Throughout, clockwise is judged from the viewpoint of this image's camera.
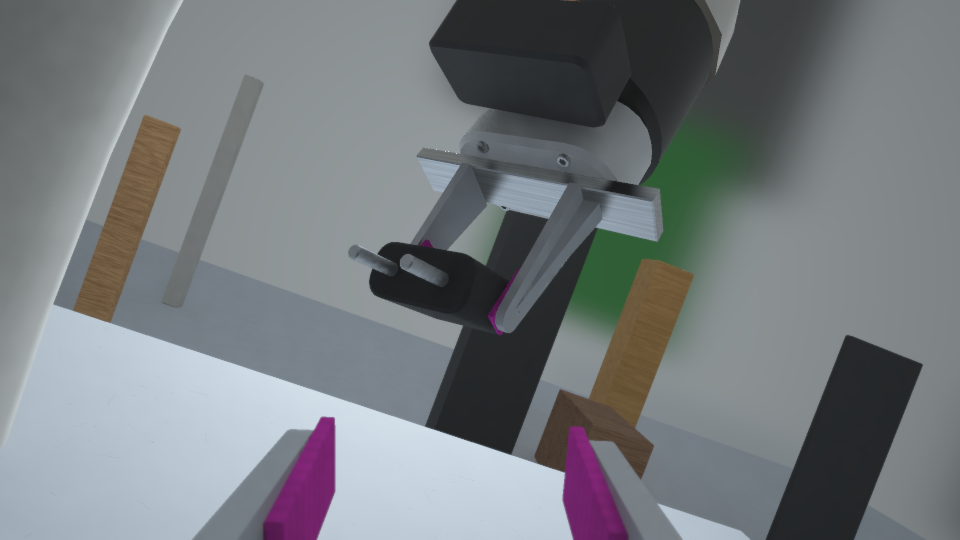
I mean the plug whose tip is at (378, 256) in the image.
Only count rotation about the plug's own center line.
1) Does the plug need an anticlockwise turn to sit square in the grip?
no
